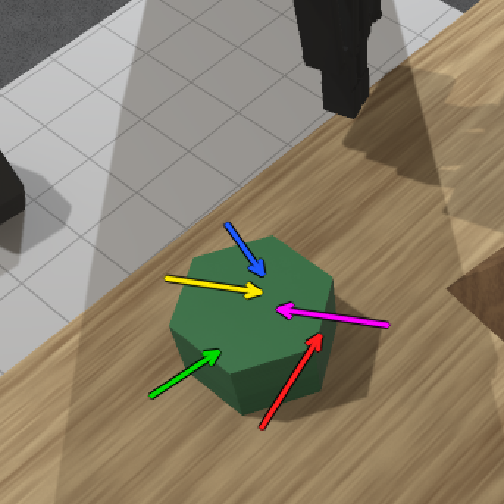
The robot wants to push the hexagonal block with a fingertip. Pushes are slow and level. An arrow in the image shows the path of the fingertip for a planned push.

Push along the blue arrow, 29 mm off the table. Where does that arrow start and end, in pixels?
From [227, 224] to [262, 273]

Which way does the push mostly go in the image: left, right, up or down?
down

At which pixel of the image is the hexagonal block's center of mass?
[257, 324]

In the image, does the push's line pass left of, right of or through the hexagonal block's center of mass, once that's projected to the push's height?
Right of it

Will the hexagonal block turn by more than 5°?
Yes
